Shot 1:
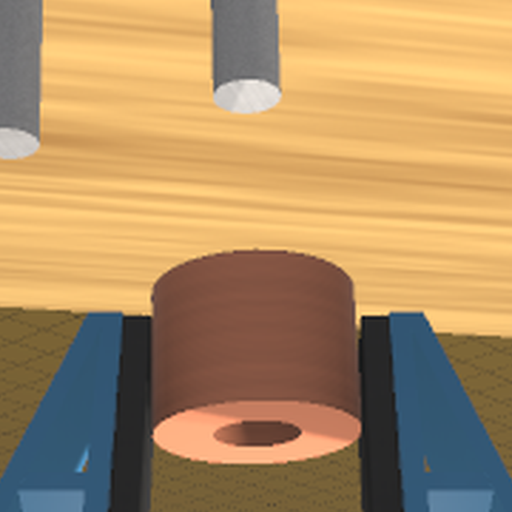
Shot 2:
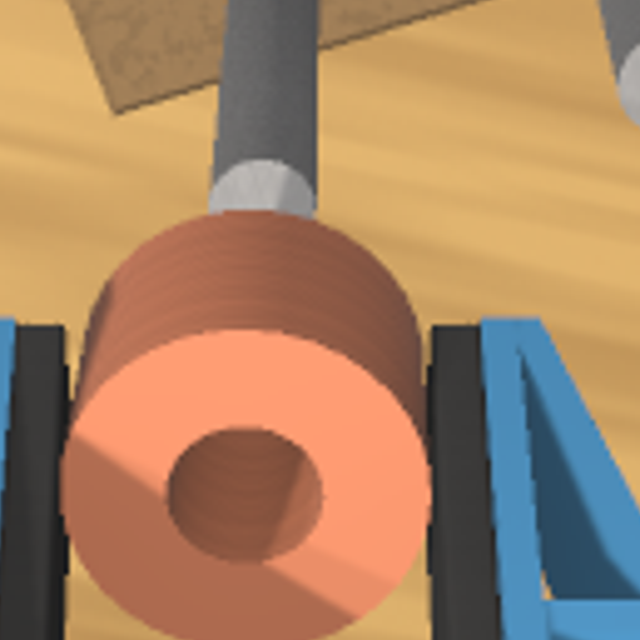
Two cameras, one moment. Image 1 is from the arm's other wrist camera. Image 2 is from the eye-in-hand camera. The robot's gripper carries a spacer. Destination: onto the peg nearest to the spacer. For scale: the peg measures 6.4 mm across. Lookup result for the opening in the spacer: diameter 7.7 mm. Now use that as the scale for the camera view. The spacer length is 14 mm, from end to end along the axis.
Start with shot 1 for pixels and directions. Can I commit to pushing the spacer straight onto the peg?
Yes. It's lined up and straight, so guide it straight on.
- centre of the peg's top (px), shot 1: [247, 96]
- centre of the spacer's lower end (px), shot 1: [252, 289]
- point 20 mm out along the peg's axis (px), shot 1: [252, 294]
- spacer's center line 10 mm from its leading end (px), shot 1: [256, 395]
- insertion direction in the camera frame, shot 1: [-0.03, -0.93, 0.37]
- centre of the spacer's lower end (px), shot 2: [253, 362]
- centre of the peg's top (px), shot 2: [262, 209]
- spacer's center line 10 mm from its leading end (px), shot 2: [247, 459]
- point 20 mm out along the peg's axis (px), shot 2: [253, 374]
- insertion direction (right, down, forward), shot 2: [0.03, -0.46, 0.89]
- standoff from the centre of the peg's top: 19 mm
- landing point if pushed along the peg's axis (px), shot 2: [261, 204]
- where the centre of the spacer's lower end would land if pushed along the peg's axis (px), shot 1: [247, 98]
